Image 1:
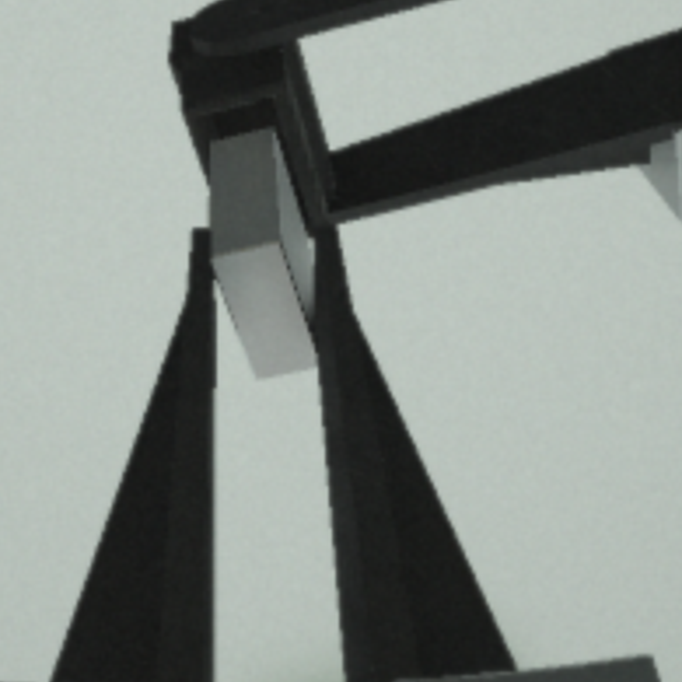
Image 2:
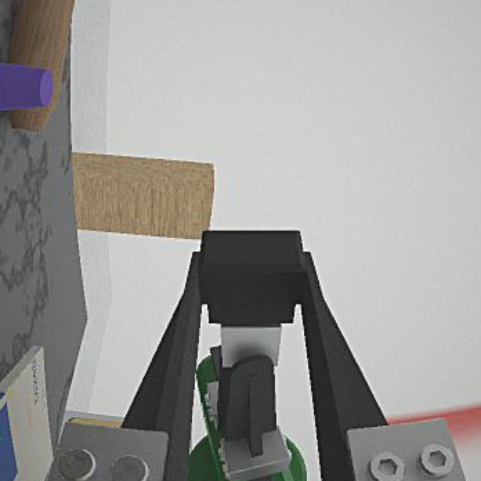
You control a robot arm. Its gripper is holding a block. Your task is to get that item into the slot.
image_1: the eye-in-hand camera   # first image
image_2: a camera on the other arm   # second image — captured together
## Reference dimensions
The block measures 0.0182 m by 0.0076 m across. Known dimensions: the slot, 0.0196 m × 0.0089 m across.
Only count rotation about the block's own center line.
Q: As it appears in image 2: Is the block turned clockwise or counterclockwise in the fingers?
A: Clockwise

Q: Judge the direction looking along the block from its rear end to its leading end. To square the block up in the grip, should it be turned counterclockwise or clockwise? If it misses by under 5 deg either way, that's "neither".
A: Clockwise

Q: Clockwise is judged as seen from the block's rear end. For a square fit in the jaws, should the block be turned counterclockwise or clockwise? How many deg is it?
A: 15 deg clockwise

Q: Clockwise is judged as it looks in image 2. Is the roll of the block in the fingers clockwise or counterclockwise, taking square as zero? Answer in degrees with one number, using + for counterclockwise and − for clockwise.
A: -15
